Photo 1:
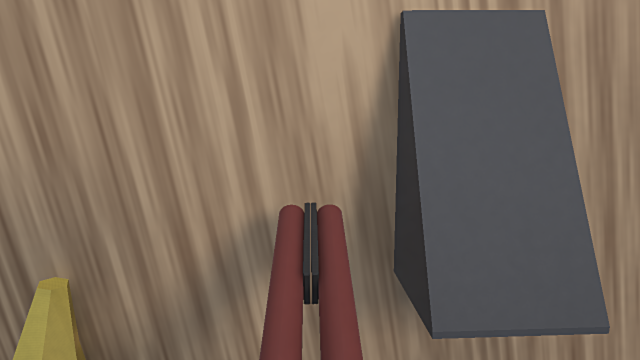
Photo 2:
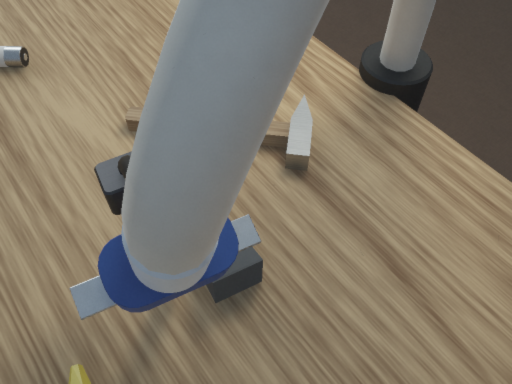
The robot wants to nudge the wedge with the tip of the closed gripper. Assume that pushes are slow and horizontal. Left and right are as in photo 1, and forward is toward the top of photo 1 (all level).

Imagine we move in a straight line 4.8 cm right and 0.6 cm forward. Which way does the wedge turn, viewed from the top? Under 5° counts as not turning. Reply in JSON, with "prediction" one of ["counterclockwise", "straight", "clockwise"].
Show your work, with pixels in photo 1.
The push goes from (310, 216) to (459, 197).
In photo 1, it goes mostly right.
The center of mass is at (478, 193).
The push's line passes through the center of mass.
Pushing right, through the center of mass, slides it with almost no turn.
Answer: {"prediction": "straight"}

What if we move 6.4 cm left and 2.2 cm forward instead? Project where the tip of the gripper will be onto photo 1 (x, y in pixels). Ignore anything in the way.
(98, 147)

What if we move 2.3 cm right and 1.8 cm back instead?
(381, 267)

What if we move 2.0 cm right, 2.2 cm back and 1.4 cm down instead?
(364, 261)
